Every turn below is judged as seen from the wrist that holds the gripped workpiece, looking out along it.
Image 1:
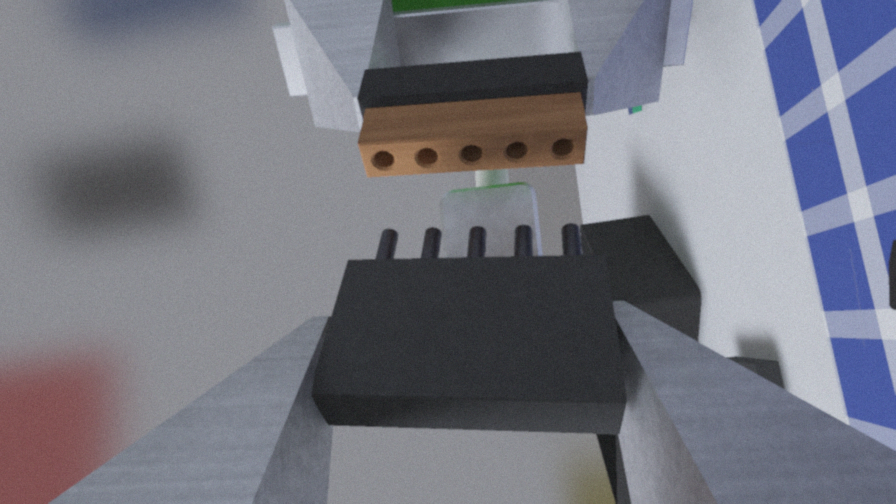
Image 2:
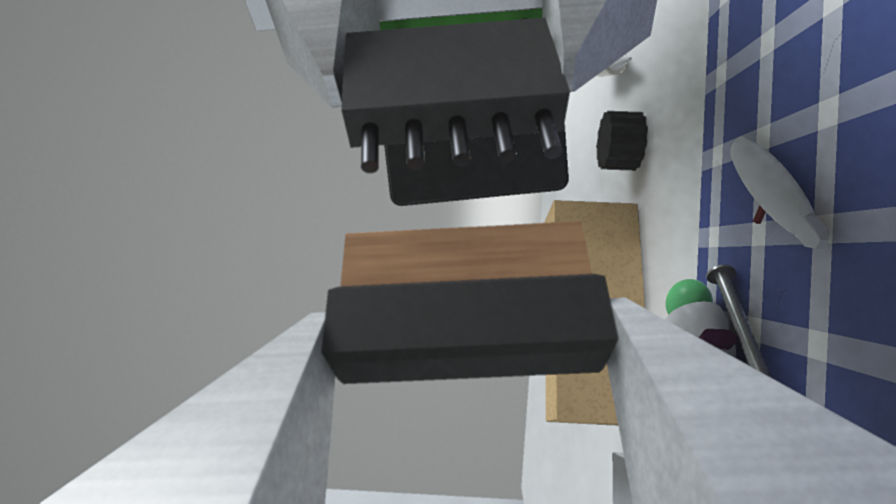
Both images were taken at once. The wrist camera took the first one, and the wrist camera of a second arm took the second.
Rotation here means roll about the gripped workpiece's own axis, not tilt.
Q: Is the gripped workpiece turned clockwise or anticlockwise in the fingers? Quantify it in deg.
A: 4 degrees anticlockwise
